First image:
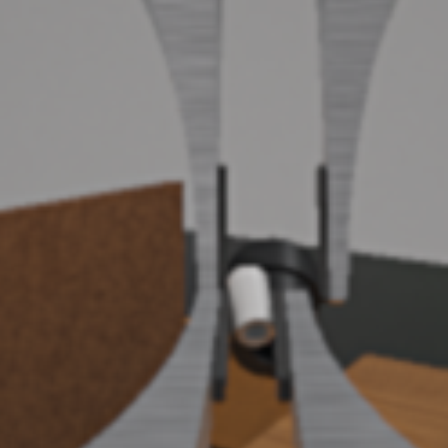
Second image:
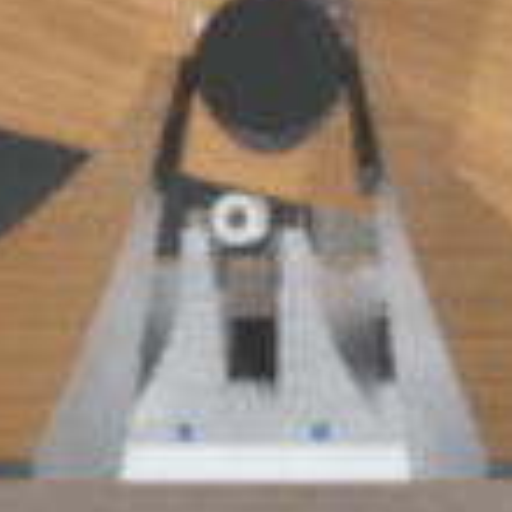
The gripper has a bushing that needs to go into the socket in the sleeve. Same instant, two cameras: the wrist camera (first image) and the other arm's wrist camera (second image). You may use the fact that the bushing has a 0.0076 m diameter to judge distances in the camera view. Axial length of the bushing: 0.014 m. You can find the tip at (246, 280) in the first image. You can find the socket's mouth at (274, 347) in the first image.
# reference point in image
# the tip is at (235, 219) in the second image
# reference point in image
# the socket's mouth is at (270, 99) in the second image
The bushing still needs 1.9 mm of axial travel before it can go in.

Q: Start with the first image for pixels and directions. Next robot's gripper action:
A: Tilt the bushing's rear end 7.7 degrees left and 8.2 degrees toward the camera, pivoting on its tip. Move the bushing 5.6 mm right and 19.9 mm away from the camera. Then slide it straight in.
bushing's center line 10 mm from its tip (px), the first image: (253, 316)
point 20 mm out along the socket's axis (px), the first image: (276, 414)
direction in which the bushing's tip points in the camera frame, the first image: [-0.13, -0.70, 0.70]
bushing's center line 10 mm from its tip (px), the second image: (245, 216)
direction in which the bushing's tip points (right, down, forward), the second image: [-0.13, -0.11, -0.98]
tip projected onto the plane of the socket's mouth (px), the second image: (235, 217)
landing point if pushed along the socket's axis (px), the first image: (247, 274)
